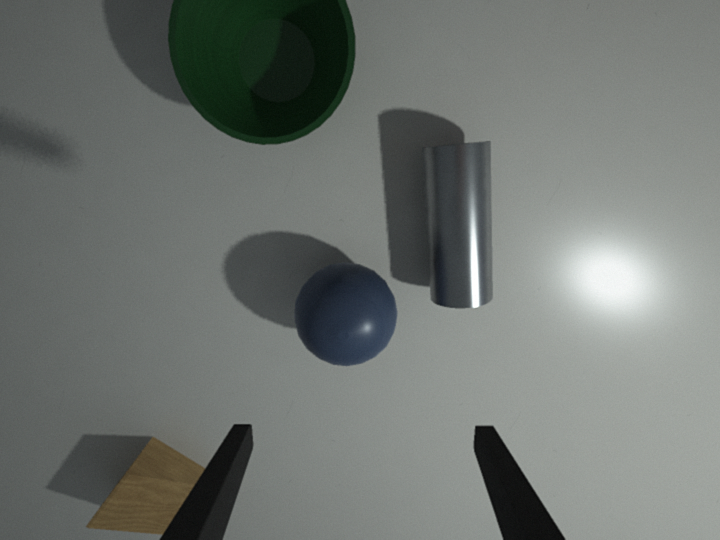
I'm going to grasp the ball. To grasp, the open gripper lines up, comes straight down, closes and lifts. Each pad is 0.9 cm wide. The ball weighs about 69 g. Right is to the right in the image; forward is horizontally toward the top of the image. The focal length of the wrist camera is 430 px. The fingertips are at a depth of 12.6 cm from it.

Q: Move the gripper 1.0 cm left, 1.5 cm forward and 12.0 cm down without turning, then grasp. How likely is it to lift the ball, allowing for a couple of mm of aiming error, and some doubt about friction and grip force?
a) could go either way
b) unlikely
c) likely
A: b

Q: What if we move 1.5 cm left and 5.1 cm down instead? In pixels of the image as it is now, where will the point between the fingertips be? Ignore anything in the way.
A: [325, 354]

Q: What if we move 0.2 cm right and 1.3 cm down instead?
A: [368, 409]

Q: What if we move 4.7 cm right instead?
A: [522, 436]

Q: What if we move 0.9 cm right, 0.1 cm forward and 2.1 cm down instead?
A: [388, 392]

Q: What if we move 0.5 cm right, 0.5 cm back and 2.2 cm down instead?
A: [376, 407]

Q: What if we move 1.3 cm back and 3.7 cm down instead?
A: [363, 402]

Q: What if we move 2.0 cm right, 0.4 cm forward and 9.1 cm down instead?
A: [403, 309]
